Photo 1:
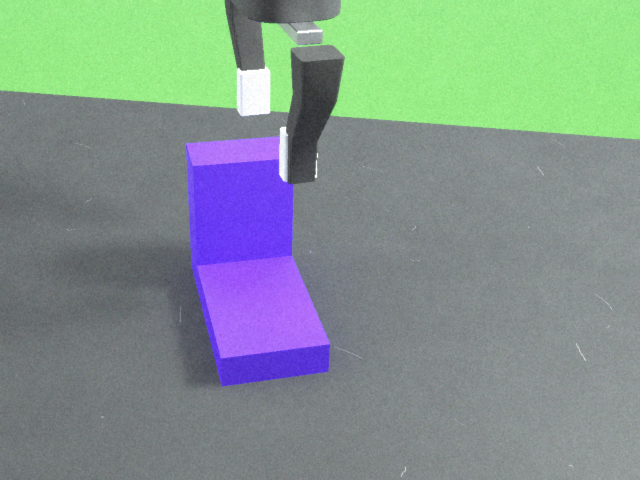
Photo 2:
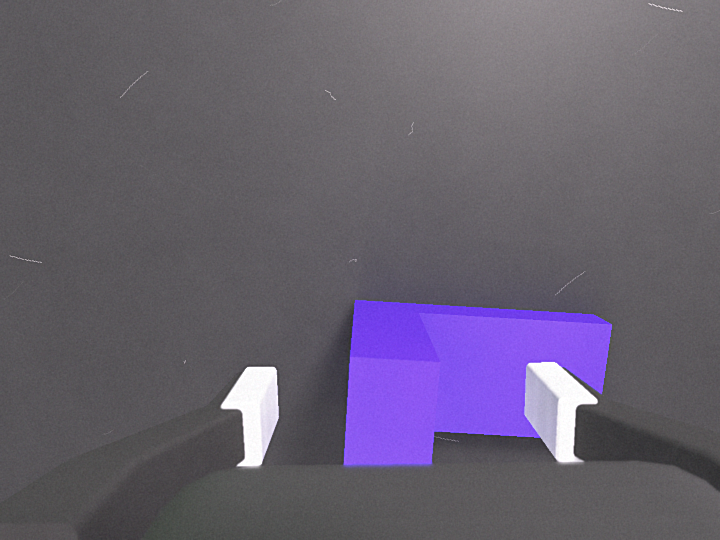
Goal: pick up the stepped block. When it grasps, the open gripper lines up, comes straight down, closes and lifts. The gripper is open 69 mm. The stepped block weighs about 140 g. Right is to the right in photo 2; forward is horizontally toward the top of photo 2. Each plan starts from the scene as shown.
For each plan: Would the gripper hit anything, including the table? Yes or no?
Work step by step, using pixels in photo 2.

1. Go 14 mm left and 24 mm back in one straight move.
Path of the gripper's tip: (401, 391) to (352, 471)
Height above the table: 77 mm to 77 mm
Nothing is in the way.
Answer: No

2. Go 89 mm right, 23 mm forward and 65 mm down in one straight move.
Path of the gripper's tip: (401, 391) to (612, 271)
Height above the table: 77 mm to 13 mm
After 25 mm, a finger hits the stepped block at (349, 392).
Answer: Yes

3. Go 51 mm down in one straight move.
Path of the gripper's tip: (401, 391) to (391, 337)
Height above the table: 77 mm to 27 mm
Nothing is in the way.
Answer: No
